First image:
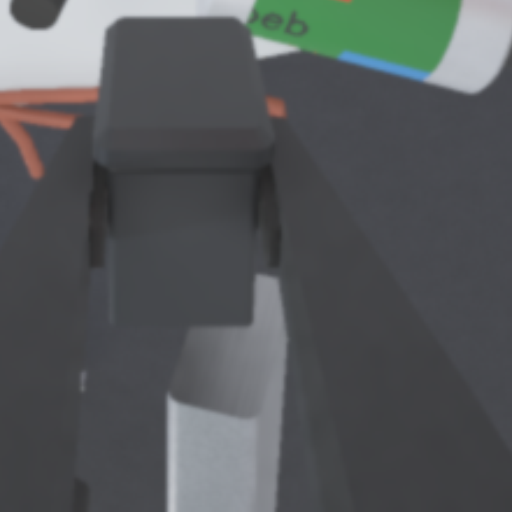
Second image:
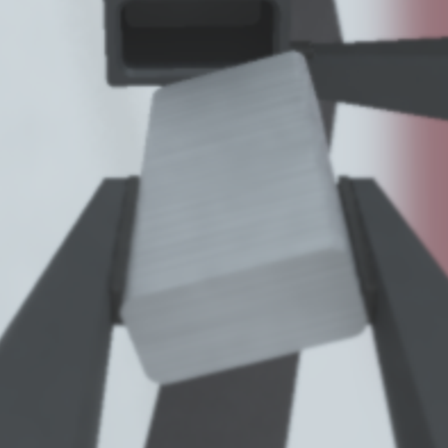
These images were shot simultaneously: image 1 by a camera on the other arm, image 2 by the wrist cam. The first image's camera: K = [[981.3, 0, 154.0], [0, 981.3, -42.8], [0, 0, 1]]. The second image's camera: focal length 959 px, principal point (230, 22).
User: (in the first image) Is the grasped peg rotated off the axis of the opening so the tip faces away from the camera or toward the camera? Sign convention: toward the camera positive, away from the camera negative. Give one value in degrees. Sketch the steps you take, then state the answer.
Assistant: Tip at (233, 336)
30 mm back along its center line: (226, 486)
If it were straight, that would be at (227, 497)
The difference has a component of 10.6 px away from the camera
At about 5.76 px/mm, that's 10.6 / 5.76 = 1.8 mm
Its rear end leans asin(1.8 / 30) = 3° that way, so its tip points toward the camera
So: 3

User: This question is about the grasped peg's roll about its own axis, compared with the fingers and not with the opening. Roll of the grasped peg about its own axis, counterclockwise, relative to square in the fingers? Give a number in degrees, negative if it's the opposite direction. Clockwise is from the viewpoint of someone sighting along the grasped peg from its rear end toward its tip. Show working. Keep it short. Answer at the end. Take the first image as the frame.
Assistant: Across its tip, its midline runs from (190, 326) to (276, 346)
Square in the fingers, that would run from (188, 336) to (277, 336)
So it's rolled about 17° counterclockwise
So: 17

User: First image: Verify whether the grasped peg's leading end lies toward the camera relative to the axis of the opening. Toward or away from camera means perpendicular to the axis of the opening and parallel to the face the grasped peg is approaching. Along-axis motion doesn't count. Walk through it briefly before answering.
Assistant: The first image: tip at (233, 336), opening at (178, 246)
The second image: tip at (235, 102), opening at (198, 37)
Let g be the gap along the axis, d the offset away from the first image's camera, and s the offset to the right in the first image
s ≈ 7.8 mm
In the first image it looks 11.7 mm out along the axis: 0.8 g - 0.6 d + 0.02 s = 11.7
In the second image it looks 4.8 mm across the axis (right is positive): -1.0 d - 0.04 s = 4.8
Solving: g = 10.6 mm, d = -5.1 mm
So: yes

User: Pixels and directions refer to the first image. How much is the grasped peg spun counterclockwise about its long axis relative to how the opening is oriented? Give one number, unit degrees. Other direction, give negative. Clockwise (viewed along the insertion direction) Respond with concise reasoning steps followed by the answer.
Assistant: Across its tip, its midline runs from (190, 326) to (276, 346)
Matched to the opening, that would run from (188, 336) to (277, 336)
So it's rolled about 17° counterclockwise
So: 17

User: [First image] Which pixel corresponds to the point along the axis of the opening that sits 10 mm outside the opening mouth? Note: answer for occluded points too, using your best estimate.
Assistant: (178, 304)

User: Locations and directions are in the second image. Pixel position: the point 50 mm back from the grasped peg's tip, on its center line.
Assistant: (243, 291)

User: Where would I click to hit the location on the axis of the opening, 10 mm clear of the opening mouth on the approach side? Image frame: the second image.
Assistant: (200, 59)

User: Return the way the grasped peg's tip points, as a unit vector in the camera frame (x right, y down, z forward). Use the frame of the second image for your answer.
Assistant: [-0.01, -0.36, 0.93]

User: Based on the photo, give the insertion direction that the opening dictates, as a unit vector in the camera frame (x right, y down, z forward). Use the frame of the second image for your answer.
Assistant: [-0.08, -0.35, 0.93]

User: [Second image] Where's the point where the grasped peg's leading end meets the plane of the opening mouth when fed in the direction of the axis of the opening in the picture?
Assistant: (230, 76)

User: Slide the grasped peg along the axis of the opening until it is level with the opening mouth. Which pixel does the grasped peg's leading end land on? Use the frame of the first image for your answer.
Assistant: (235, 273)

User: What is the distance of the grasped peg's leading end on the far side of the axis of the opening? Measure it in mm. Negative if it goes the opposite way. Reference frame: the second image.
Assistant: 8.2

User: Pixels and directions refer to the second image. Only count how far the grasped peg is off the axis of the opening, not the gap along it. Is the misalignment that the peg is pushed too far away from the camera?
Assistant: Yes

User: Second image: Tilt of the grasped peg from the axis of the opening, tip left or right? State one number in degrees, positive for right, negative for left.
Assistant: 3
